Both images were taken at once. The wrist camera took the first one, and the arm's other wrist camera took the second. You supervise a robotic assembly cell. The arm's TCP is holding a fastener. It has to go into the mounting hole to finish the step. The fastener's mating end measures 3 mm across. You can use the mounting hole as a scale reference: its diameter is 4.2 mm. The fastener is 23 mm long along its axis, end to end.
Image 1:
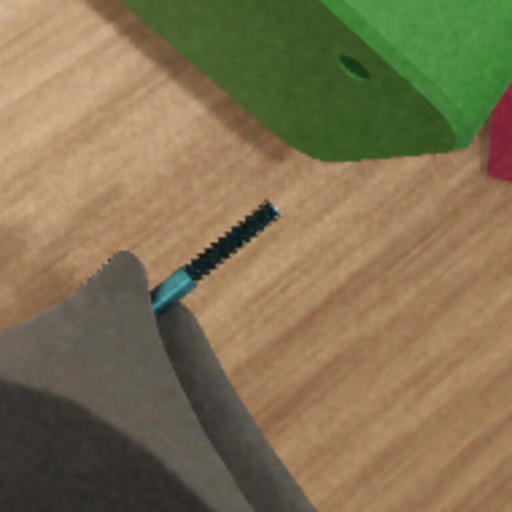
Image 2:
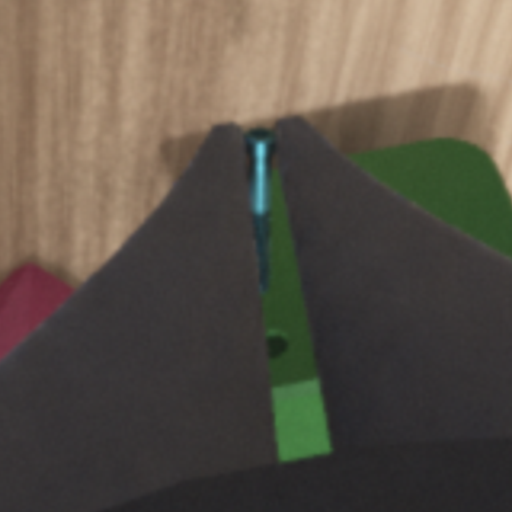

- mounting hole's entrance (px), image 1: (353, 68)
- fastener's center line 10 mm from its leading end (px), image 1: (203, 264)
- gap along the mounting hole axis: 0.022 m
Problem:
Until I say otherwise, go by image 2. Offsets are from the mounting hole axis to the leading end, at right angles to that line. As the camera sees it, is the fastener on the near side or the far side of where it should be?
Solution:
the near side
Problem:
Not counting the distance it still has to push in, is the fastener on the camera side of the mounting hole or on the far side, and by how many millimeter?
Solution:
On the camera side, 7 mm.
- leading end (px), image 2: (258, 287)
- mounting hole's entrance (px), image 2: (273, 344)
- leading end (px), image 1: (274, 207)
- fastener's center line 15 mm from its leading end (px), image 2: (259, 187)
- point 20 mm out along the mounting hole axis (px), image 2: (251, 257)
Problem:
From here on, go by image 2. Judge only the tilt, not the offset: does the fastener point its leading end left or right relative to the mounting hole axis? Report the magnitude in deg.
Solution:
13° left
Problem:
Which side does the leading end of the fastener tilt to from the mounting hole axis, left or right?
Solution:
left
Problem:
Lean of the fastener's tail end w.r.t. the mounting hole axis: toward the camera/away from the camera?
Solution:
away
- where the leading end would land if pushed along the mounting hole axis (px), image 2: (282, 382)
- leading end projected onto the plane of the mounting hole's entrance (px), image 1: (379, 58)
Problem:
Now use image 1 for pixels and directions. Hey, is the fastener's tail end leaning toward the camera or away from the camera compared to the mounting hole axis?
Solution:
away
